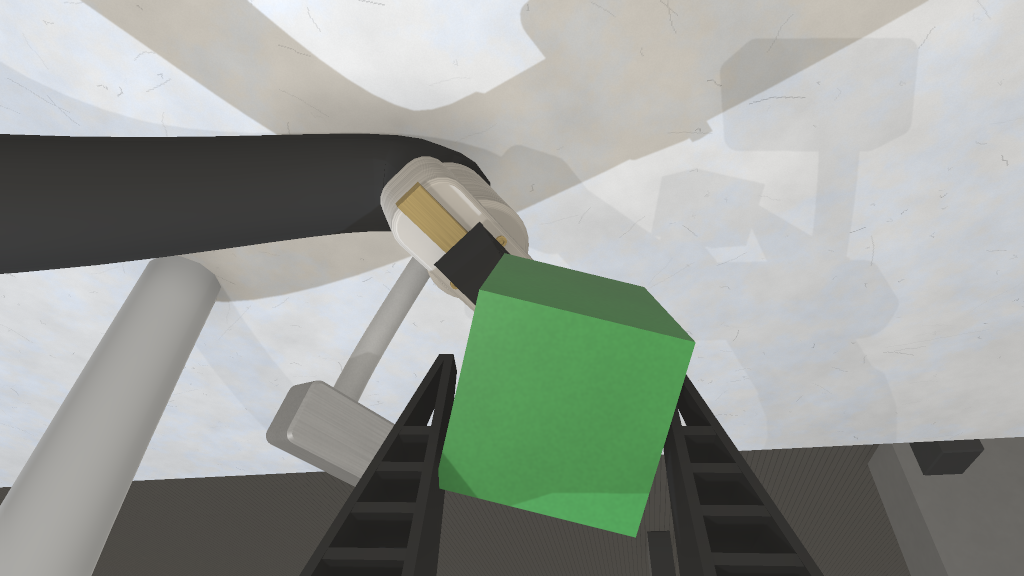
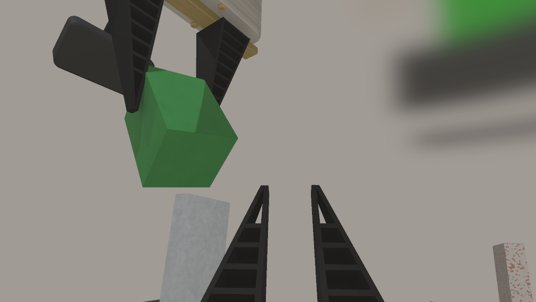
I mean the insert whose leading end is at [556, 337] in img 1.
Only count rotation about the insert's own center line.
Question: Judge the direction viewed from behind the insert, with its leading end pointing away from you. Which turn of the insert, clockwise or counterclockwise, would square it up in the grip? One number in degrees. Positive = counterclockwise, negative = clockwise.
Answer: +15
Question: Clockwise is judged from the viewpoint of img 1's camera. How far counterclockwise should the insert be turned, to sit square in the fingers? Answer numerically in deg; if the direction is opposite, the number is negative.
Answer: +15
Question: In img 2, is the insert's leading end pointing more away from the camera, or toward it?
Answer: Toward
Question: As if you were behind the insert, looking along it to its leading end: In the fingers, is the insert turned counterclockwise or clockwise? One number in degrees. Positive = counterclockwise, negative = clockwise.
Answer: -15
